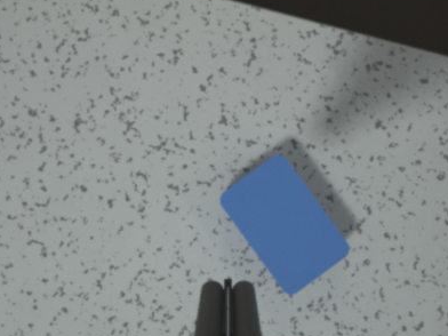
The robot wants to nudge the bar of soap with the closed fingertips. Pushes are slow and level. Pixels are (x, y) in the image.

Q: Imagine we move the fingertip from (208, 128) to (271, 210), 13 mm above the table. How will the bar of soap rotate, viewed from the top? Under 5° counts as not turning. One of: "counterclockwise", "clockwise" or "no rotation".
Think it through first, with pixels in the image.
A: In the image, it goes mostly down.
The center of mass is at (282, 223).
The push's line passes through the center of mass.
Pushing down, through the center of mass, slides it with almost no turn.
Answer: no rotation
